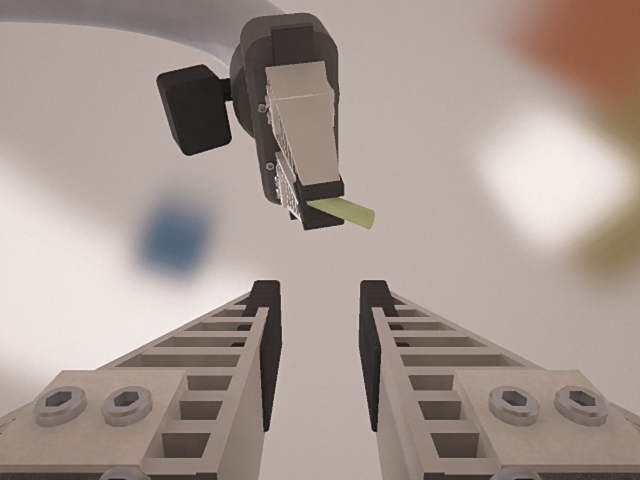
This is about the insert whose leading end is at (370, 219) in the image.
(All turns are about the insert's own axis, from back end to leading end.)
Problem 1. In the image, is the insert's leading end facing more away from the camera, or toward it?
Toward
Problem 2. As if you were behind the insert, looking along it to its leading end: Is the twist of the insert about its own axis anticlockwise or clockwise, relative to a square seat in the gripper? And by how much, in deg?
Clockwise, 8°
